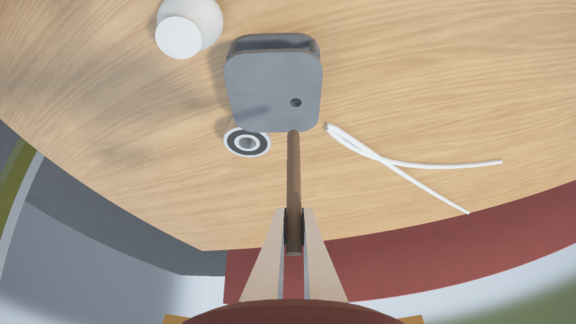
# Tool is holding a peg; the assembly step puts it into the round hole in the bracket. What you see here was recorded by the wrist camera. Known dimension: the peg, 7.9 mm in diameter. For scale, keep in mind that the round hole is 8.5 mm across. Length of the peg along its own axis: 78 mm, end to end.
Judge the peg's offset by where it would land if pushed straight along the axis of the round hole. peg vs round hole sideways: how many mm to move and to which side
2 mm, right
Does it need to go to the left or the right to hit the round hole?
right
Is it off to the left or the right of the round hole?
left
